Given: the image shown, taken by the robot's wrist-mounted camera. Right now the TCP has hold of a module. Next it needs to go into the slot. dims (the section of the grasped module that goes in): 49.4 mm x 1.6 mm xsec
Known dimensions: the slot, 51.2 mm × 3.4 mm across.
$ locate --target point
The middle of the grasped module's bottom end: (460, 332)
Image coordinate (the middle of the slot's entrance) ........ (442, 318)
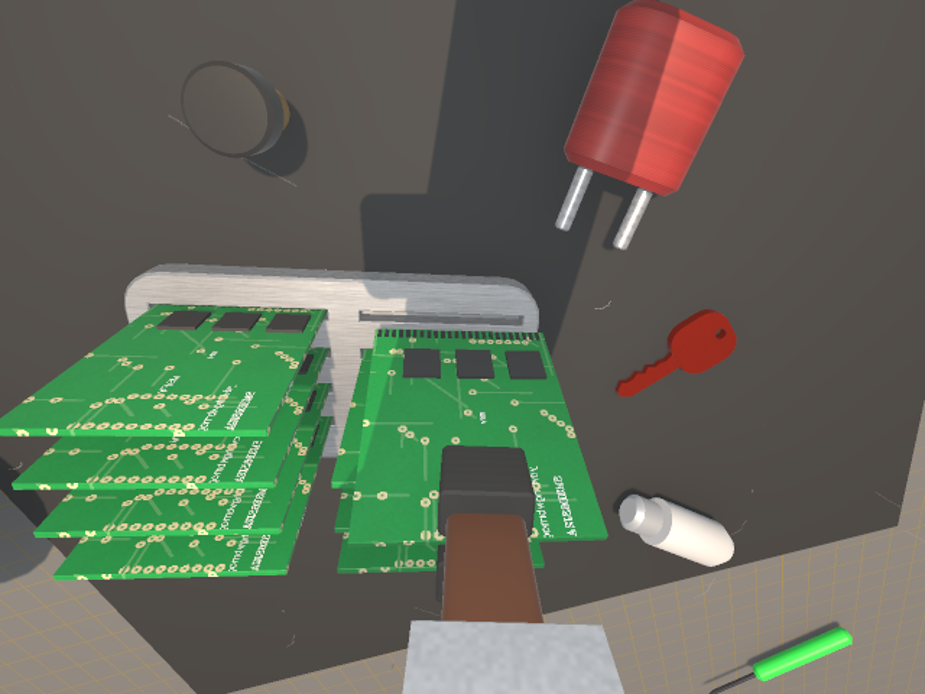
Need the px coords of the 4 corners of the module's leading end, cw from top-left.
(377, 328), (540, 332), (539, 336), (377, 332)
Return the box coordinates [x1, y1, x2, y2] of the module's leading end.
[377, 328, 540, 336]
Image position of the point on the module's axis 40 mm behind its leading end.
(471, 439)
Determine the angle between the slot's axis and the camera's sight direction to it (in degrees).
23.9°
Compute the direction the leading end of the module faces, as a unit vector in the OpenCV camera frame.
[-0.08, -0.62, 0.78]
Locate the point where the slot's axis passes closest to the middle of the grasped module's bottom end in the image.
(443, 332)
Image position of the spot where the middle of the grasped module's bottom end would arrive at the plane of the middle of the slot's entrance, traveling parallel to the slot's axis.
(458, 318)
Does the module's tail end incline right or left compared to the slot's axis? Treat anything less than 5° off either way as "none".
none
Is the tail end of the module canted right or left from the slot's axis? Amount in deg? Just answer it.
left, 1.5°
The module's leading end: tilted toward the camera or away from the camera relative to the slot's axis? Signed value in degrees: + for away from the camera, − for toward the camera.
-12.3
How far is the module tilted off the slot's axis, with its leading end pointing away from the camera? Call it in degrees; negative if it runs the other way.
-12.3
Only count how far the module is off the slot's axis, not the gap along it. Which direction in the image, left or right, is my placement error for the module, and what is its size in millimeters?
Right, 4.9 mm
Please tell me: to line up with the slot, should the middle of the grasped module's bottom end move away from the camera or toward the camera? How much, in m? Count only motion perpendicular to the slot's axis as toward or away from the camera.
toward, 0.0005 m
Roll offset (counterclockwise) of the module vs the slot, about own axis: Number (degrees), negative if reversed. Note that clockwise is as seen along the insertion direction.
0.0
